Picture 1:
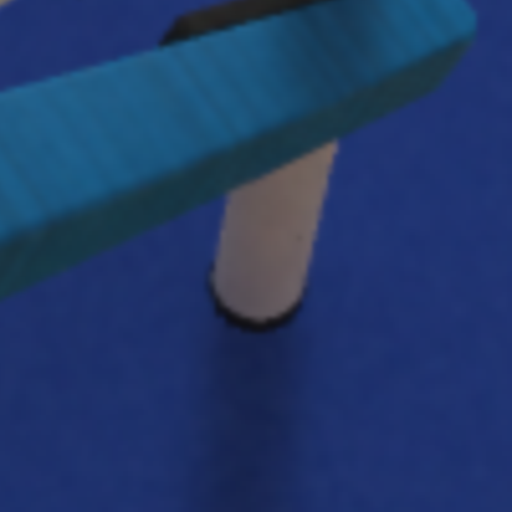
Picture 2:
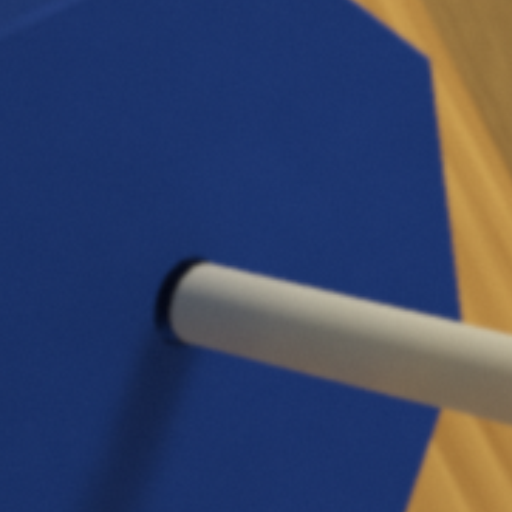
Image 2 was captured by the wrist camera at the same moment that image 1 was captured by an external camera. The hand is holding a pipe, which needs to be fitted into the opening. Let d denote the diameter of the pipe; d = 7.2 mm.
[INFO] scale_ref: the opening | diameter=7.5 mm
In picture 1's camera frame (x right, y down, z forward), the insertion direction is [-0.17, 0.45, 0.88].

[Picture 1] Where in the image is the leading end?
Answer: (258, 278)
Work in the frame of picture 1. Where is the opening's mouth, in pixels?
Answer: (257, 287)
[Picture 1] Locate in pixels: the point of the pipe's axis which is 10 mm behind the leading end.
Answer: (270, 223)
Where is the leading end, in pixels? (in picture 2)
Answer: (199, 303)
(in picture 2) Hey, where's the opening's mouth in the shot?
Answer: (187, 301)
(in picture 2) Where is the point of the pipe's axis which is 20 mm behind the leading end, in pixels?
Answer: (377, 347)
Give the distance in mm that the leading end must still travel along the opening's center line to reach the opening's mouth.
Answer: 1.5 mm
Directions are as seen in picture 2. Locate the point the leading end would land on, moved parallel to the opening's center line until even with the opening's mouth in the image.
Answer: (186, 300)
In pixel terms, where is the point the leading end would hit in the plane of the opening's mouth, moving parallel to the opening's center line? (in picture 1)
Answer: (256, 286)
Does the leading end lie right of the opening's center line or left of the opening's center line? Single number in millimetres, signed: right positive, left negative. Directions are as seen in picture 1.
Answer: -0.1
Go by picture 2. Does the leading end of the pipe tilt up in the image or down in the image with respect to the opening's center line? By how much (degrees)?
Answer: 0 deg
